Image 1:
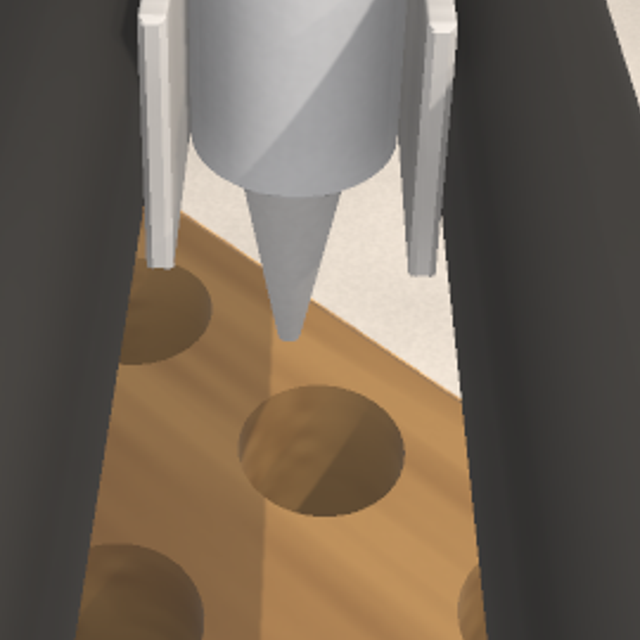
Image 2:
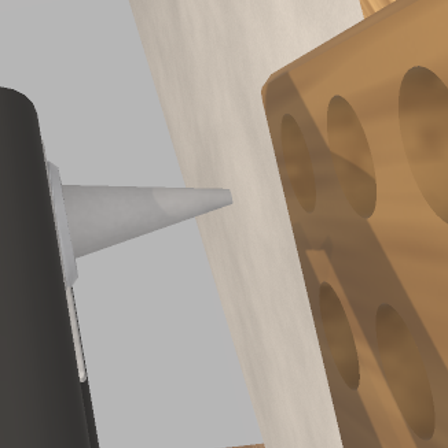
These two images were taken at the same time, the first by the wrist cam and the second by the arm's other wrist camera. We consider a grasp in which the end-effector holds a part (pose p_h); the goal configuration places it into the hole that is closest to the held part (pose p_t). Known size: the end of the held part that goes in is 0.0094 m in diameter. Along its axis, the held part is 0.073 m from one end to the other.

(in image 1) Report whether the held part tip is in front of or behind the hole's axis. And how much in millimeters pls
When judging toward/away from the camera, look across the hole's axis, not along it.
In front, 0.7 mm

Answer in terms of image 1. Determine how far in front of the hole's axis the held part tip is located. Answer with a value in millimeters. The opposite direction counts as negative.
0.7
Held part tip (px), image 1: (288, 333)
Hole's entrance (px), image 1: (321, 447)
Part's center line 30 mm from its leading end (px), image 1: (296, 35)
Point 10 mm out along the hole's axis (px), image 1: (324, 366)
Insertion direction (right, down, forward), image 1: [-0.01, 0.87, 0.50]
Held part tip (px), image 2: (230, 196)
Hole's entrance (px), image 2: (350, 156)
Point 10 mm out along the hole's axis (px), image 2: (264, 169)
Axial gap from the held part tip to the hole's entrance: 14.3 mm
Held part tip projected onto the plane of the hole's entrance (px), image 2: (350, 177)
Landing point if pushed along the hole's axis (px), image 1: (286, 452)
